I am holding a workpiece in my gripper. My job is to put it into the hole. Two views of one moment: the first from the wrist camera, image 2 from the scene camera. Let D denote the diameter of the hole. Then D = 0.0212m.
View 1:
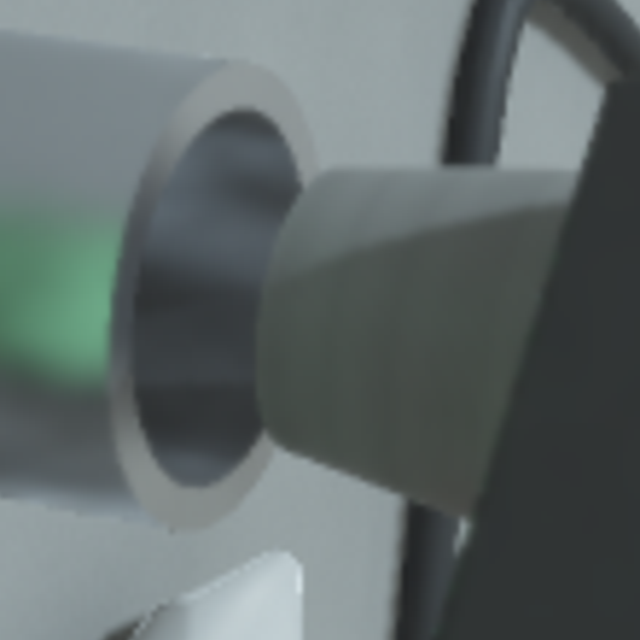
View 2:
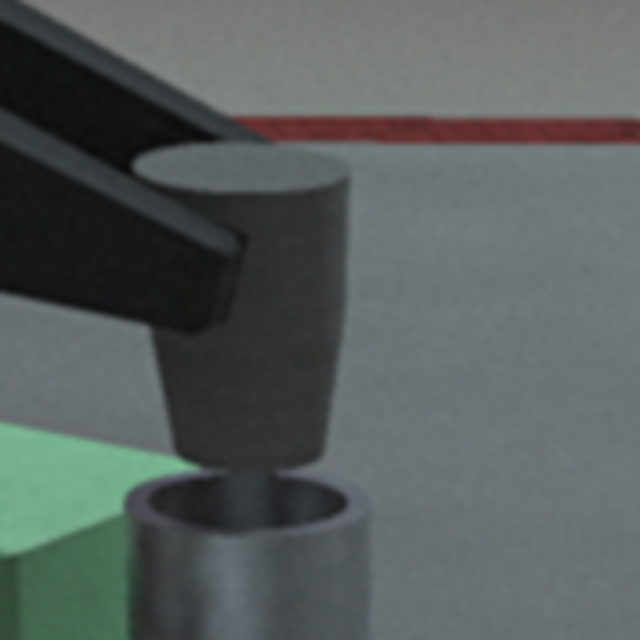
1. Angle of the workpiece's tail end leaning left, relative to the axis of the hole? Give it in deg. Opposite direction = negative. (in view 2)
0.6
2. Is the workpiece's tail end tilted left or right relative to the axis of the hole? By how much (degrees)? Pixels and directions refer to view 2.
left, 0.6°
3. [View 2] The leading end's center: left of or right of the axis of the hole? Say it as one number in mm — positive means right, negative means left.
0.2
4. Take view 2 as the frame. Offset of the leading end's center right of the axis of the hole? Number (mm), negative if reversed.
0.2
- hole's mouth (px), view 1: (226, 300)
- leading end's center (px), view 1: (317, 310)
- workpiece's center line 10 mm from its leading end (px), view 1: (488, 343)
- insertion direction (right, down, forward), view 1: [-0.96, -0.17, 0.22]
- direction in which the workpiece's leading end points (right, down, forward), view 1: [-0.96, -0.19, 0.19]
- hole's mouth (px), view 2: (248, 500)
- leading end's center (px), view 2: (250, 450)
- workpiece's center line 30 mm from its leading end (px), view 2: (242, 167)
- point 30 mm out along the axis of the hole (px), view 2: (244, 218)
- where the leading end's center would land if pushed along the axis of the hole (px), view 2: (250, 500)
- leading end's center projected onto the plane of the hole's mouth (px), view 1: (227, 295)
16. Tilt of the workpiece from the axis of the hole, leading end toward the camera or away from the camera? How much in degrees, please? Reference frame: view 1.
toward, 1.3°
